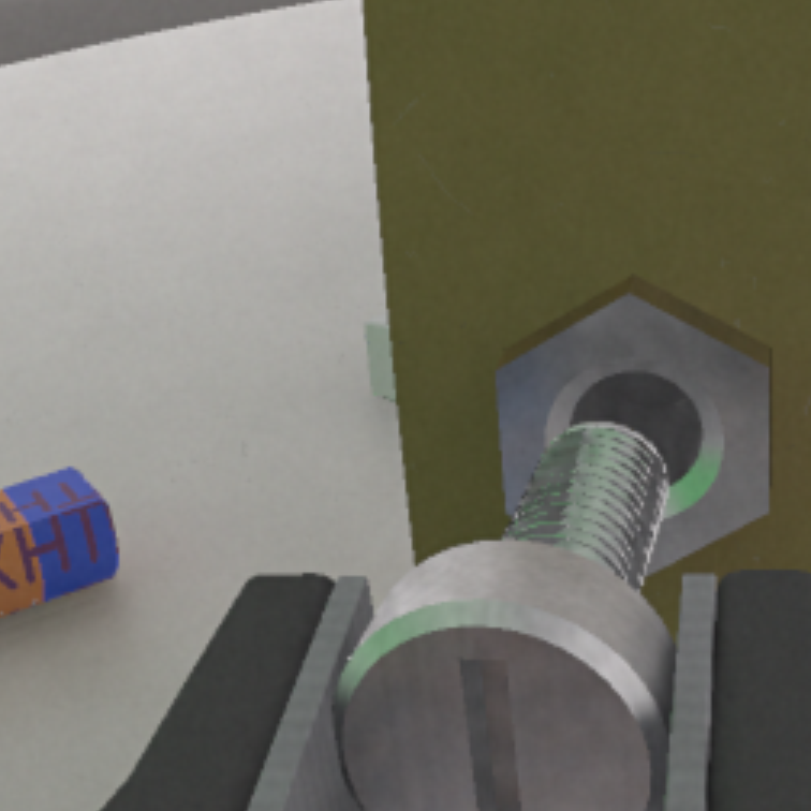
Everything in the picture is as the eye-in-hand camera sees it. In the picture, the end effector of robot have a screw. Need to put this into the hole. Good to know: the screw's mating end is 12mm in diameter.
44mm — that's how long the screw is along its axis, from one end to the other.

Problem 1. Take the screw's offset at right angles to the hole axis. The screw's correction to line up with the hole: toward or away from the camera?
Toward
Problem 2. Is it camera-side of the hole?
No.
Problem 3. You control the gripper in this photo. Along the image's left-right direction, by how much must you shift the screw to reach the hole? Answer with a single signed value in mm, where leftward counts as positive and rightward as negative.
-2 mm
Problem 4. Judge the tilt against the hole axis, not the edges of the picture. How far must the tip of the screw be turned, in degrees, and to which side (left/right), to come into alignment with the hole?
4 degrees, left
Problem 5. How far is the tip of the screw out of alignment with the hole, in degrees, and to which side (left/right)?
4 degrees, right
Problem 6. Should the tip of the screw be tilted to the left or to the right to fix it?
The tip should be tilted to the left.
